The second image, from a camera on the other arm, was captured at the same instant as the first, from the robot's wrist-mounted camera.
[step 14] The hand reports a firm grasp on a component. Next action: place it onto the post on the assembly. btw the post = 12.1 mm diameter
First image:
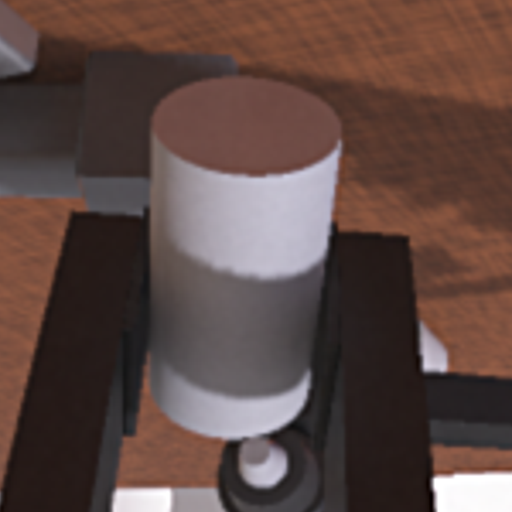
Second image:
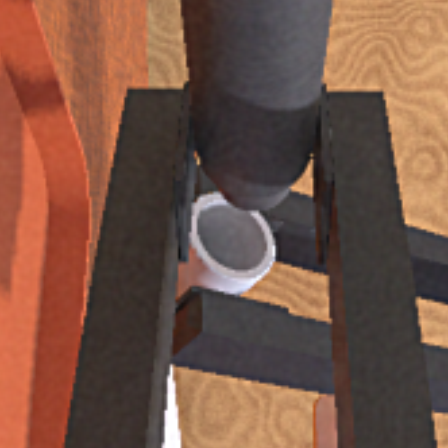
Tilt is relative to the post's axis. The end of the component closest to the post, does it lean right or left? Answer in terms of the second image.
It leans right.

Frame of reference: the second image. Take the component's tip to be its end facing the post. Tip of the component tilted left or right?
Right

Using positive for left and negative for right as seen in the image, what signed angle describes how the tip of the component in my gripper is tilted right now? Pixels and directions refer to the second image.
-30°

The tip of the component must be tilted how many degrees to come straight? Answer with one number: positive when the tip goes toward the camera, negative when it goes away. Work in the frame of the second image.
+12°

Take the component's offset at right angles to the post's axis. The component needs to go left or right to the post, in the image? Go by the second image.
Right
